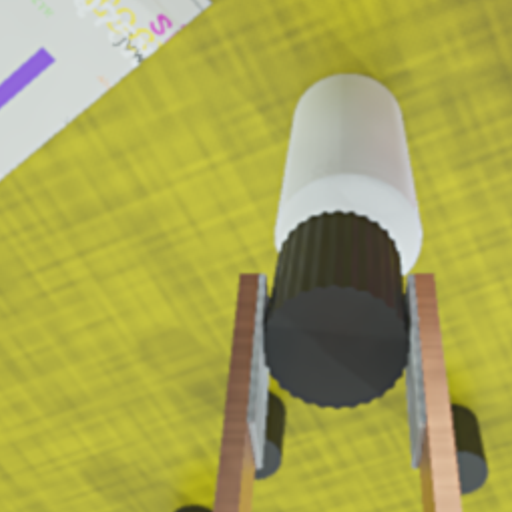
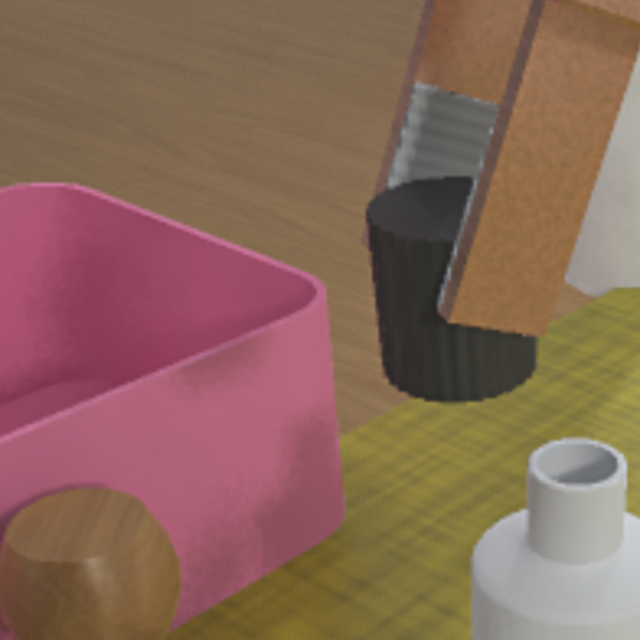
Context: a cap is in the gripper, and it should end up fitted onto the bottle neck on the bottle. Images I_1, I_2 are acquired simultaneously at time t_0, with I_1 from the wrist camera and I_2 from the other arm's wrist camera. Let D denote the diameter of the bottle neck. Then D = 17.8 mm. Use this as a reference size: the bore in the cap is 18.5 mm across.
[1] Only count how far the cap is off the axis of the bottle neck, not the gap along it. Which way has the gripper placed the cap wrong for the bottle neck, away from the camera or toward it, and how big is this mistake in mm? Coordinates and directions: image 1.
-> Toward the camera, 23.2 mm.
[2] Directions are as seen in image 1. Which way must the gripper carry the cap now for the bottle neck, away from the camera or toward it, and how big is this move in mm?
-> Away from the camera, 23.2 mm.
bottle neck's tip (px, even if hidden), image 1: (348, 286)
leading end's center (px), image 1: (339, 265)
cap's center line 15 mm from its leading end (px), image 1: (337, 310)
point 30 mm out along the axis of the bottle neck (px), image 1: (349, 373)
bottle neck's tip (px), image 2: (577, 463)
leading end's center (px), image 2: (460, 363)
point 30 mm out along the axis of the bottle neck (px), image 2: (582, 309)
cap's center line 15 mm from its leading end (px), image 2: (454, 276)
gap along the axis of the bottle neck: 26.0 mm
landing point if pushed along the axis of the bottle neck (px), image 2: (463, 501)
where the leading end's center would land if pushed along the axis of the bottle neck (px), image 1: (340, 200)
